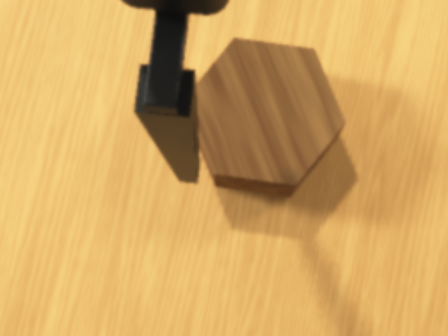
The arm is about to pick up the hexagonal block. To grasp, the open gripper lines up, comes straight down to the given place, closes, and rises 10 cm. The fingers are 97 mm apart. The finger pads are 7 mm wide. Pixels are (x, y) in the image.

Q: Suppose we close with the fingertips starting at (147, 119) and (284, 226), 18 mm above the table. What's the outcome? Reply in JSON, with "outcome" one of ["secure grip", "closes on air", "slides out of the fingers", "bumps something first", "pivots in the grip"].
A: {"outcome": "slides out of the fingers"}
